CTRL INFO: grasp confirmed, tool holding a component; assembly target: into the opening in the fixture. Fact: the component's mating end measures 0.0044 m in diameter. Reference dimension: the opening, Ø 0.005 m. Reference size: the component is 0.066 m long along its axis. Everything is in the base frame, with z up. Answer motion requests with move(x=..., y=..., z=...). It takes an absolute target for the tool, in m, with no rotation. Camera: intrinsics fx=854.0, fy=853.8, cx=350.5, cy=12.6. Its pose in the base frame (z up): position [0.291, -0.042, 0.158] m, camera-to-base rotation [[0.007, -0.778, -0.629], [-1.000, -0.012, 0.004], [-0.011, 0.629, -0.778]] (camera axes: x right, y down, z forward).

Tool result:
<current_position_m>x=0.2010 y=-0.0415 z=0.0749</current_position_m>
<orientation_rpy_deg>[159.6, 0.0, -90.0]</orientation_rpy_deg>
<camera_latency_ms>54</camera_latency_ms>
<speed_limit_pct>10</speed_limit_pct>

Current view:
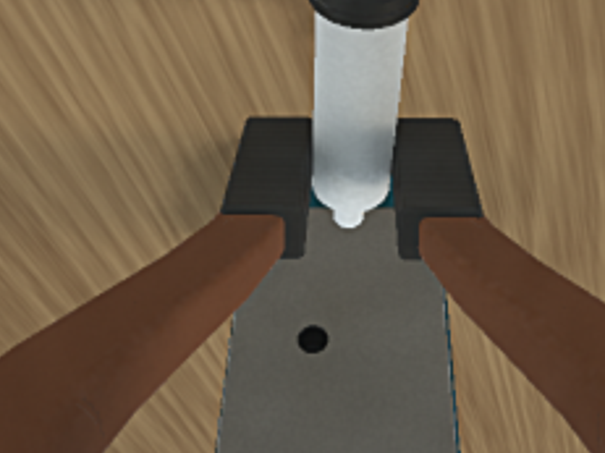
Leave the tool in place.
move(x=0.2010, y=-0.0415, z=0.0749)
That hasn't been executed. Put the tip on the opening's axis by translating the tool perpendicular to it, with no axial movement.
move(x=0.2010, y=-0.0358, z=0.0776)
